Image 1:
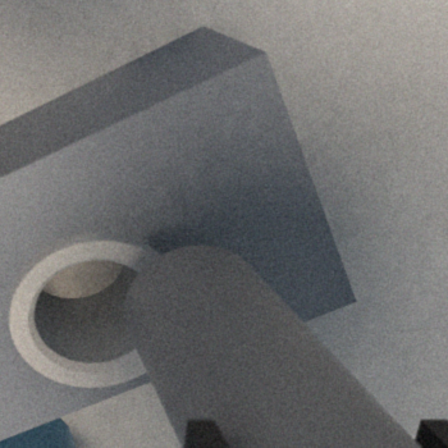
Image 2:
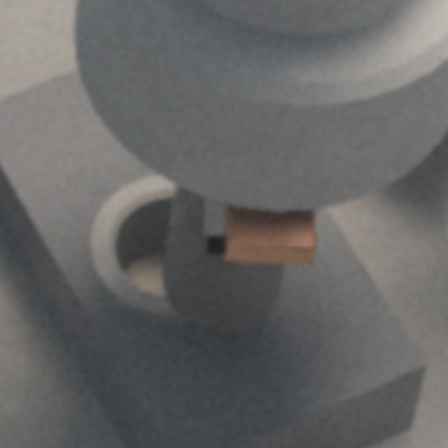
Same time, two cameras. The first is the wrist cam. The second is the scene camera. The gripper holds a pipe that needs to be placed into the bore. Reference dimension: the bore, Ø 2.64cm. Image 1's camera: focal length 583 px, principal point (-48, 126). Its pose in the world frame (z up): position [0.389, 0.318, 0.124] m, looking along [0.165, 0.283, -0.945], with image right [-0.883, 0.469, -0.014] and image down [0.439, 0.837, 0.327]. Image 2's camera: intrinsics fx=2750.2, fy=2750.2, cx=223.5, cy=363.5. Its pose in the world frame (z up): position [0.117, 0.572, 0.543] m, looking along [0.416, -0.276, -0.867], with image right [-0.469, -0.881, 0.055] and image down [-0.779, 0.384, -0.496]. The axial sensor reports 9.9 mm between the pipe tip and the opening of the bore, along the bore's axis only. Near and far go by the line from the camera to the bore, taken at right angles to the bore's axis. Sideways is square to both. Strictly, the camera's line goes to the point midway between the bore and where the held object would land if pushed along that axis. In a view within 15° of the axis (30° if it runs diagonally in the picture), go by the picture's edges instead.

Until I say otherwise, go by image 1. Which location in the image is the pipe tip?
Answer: (192, 306)

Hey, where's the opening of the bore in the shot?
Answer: (96, 317)

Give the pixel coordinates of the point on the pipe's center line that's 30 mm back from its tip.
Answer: (276, 430)

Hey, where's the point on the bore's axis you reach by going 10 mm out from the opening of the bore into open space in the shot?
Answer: (108, 350)

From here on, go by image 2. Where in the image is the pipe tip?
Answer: (221, 279)

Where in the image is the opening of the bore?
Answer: (173, 243)

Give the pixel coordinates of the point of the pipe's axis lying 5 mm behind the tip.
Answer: (223, 267)

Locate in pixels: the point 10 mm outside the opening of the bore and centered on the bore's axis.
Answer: (175, 219)

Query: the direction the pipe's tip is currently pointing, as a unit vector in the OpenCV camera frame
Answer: [-0.10, 0.48, 0.87]

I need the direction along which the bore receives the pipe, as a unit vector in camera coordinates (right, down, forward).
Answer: [-0.06, 0.50, 0.87]

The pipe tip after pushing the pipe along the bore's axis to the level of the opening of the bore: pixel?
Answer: (219, 302)

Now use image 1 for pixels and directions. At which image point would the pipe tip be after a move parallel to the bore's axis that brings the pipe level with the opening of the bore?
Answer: (174, 277)

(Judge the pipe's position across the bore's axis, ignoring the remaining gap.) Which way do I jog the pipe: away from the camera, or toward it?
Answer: away

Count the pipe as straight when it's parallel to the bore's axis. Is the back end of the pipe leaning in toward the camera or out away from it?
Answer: toward

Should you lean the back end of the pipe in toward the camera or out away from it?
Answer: away

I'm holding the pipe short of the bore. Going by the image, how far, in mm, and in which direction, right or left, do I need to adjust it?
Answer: 18.2 mm, left

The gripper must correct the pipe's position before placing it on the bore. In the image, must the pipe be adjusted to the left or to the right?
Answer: To the left
